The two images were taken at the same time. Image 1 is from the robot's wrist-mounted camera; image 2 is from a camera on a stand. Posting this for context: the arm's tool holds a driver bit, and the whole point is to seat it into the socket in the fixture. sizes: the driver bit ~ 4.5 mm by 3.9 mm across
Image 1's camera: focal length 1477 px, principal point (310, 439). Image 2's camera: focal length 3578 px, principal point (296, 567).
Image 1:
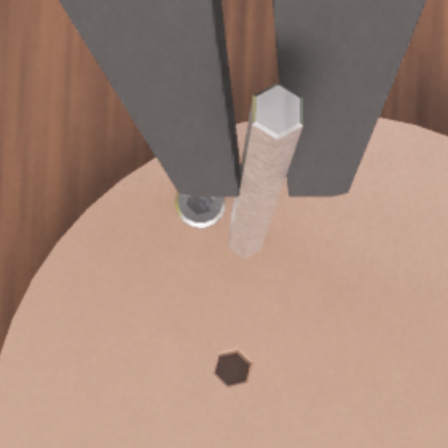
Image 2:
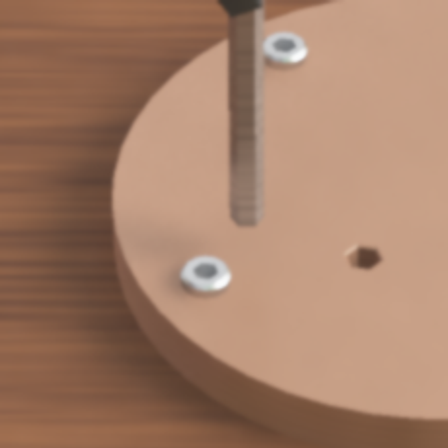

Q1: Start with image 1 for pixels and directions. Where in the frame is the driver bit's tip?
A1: (244, 240)
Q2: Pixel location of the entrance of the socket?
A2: (232, 367)
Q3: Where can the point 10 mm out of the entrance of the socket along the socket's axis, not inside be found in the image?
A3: (235, 361)
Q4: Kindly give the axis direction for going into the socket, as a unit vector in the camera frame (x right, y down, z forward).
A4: [-0.08, 0.02, 1.00]
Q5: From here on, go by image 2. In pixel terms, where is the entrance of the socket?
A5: (363, 257)
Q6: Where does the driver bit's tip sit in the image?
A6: (246, 218)
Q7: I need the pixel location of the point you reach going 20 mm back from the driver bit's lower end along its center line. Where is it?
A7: (246, 96)
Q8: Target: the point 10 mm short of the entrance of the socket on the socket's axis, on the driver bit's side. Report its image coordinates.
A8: (365, 198)
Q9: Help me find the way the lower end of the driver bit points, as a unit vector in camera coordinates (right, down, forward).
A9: [-0.01, 0.68, 0.73]
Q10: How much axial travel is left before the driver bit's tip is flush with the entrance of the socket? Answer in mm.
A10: 6.0 mm
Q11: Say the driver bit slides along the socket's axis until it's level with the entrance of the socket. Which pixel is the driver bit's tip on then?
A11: (247, 253)
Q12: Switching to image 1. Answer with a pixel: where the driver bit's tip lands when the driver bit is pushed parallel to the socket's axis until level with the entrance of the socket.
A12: (243, 248)
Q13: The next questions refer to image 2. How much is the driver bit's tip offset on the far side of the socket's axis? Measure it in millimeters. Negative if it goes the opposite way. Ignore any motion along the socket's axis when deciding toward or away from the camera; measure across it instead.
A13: 0.5
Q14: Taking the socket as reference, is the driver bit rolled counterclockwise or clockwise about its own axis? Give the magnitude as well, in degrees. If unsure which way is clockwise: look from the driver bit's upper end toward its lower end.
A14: 14 degrees counterclockwise
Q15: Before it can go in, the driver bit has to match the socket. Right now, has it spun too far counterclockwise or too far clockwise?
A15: counterclockwise
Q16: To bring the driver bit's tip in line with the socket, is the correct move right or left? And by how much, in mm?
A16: 15.1 mm right
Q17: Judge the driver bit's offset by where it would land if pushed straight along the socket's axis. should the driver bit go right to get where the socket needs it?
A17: yes
